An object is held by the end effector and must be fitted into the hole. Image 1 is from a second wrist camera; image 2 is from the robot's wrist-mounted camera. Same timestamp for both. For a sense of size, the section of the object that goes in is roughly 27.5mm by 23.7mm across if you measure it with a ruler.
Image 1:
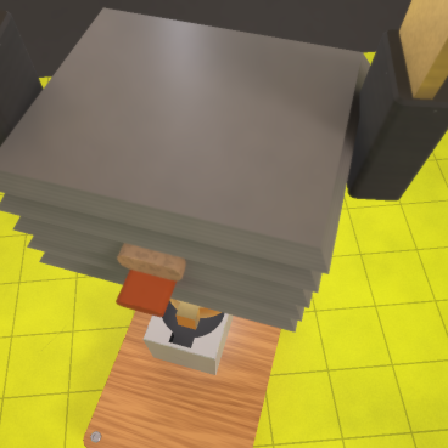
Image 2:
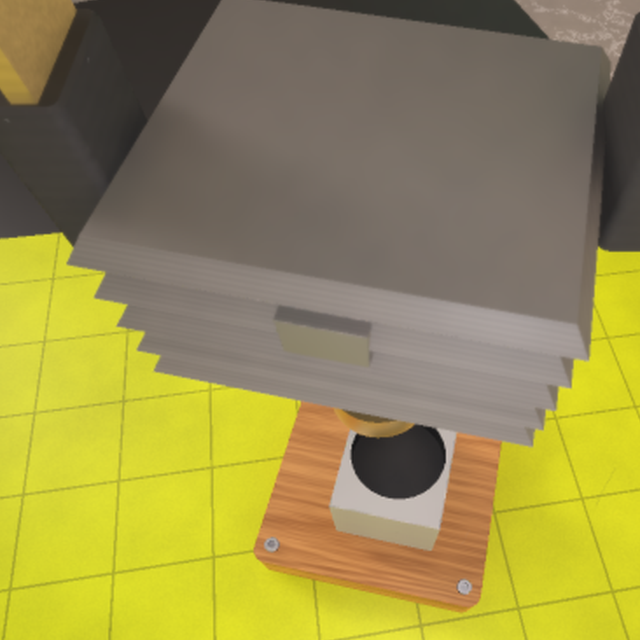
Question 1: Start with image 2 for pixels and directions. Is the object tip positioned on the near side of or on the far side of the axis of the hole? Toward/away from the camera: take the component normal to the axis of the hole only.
Far side

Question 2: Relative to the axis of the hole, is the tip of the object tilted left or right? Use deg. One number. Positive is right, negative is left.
1

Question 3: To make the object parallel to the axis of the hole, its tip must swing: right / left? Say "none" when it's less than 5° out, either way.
none

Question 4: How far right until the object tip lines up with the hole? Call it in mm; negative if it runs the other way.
5.3
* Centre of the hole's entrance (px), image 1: [192, 307]
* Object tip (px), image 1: [201, 288]
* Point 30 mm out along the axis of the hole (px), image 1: [187, 272]
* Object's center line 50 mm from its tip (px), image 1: [195, 184]
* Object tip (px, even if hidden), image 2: [379, 394]
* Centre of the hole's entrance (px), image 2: [398, 453]
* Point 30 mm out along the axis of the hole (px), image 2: [402, 404]
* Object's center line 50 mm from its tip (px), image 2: [374, 244]
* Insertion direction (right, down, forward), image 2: [-0.02, 0.43, 0.90]
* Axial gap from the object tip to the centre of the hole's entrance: 27.2 mm
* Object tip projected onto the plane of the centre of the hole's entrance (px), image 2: [380, 439]
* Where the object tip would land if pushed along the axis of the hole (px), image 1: [204, 317]
